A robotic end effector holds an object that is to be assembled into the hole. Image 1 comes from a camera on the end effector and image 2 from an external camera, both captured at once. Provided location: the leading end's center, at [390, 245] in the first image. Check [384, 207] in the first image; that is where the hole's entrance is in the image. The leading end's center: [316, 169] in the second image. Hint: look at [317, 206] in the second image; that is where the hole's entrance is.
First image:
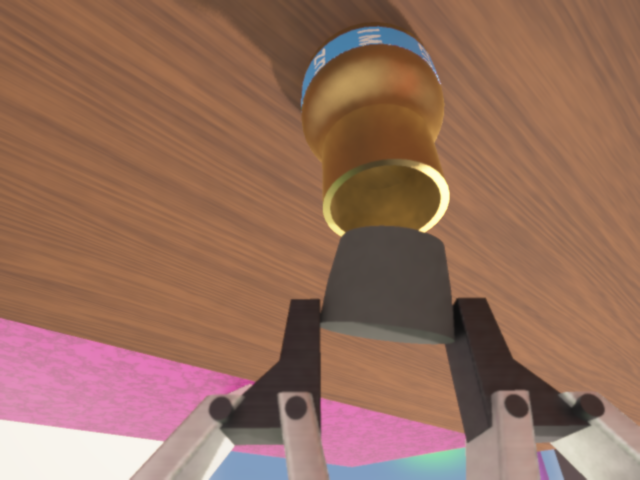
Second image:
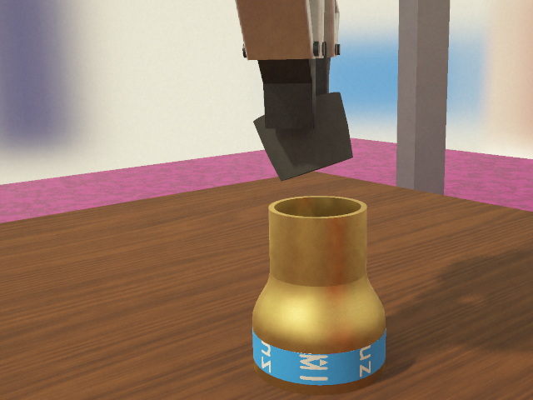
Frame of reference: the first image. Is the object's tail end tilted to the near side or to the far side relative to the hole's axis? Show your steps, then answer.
If it were straight, the object would be seen about 53° from end-on
It's seen about 71° from end-on
Its tail end leans 71 - 53 = 18° to the far side, so its leading end points to the near side
Final answer: far side
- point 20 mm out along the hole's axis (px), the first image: [393, 261]
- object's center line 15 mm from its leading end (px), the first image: [386, 298]
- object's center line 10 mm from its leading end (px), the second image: [308, 144]
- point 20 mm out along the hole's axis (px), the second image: [317, 154]
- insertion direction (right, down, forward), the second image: [0.02, 0.98, 0.21]
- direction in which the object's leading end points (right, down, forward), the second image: [0.31, 0.95, 0.00]
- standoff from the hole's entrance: 14.2 mm
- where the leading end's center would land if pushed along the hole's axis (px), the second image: [317, 206]
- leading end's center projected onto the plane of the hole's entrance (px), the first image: [385, 207]
